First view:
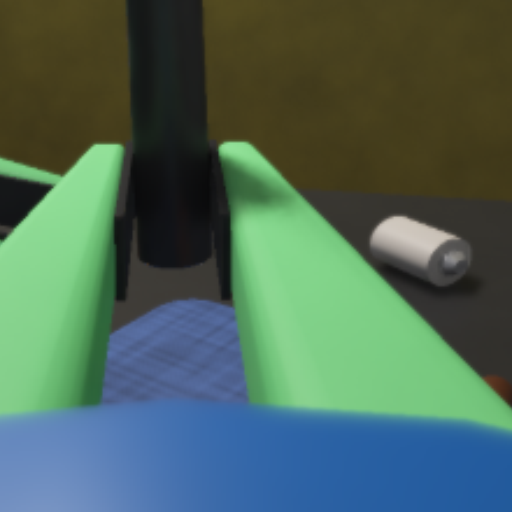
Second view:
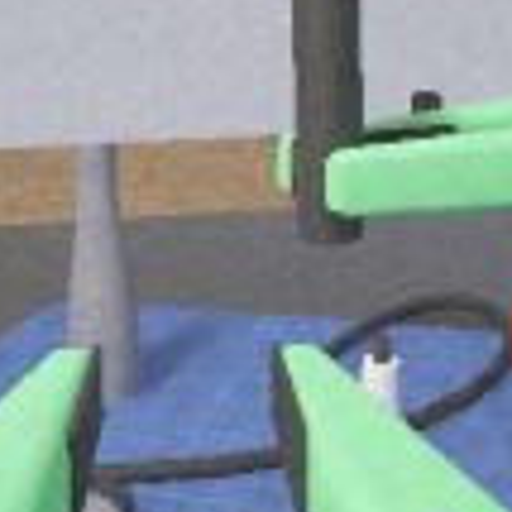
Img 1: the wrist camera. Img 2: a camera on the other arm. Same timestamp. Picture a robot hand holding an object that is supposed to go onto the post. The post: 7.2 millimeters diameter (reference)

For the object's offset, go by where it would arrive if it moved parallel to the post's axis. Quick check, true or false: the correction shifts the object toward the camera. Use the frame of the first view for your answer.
True
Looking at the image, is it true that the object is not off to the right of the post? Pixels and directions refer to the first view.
No
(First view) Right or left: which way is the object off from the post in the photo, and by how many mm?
Right, 1 mm
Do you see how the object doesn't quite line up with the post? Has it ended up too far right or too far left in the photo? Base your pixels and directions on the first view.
It's ended up too far right.
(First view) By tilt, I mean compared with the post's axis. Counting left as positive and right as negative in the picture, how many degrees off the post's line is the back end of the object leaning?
2°
